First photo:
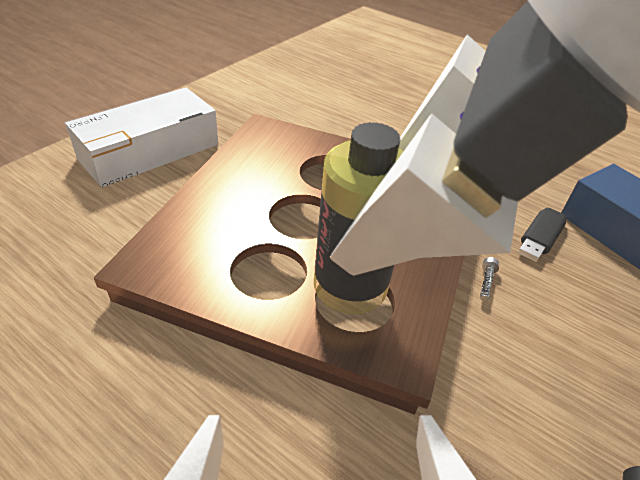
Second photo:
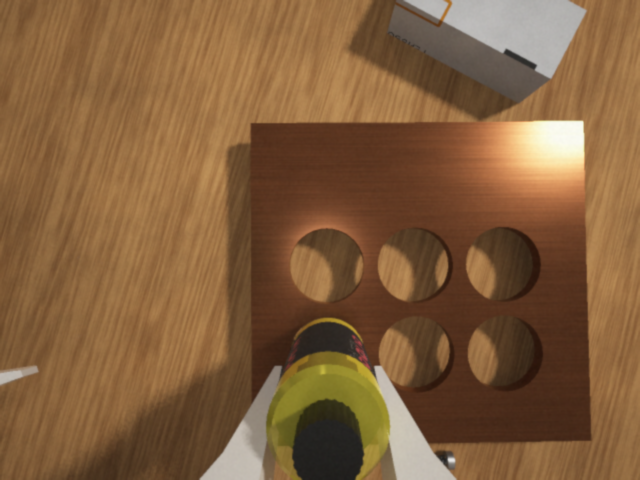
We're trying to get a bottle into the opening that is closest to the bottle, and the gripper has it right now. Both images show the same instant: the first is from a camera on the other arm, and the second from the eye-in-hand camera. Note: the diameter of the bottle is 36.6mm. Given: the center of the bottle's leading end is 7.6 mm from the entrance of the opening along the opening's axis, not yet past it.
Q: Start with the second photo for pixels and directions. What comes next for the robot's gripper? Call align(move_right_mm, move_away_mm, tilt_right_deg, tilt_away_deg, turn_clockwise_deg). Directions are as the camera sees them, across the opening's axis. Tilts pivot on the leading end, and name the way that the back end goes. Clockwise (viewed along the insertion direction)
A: align(-0.3, 3.4, 1, 0, 0)

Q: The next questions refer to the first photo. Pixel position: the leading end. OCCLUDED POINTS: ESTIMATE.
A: (350, 286)

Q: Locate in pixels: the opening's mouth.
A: (355, 298)

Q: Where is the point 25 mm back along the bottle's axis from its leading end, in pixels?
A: (356, 251)

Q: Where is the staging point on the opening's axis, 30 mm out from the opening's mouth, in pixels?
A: (362, 257)

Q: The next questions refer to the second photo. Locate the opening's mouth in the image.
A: (327, 355)

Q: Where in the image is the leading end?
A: (328, 353)

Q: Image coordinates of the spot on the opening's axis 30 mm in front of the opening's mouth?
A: (328, 375)

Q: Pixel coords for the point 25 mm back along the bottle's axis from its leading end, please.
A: (328, 370)

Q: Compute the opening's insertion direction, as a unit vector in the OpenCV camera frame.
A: [-0.01, 0.02, 1.00]

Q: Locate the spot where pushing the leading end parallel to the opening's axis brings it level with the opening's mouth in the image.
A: (327, 349)

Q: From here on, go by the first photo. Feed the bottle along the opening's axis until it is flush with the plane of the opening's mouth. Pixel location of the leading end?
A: (348, 296)

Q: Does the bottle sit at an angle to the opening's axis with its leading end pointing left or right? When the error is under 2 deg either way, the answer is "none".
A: none

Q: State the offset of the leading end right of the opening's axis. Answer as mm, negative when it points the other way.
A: -3.4

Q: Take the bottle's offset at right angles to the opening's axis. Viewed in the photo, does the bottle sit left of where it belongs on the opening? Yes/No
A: Yes
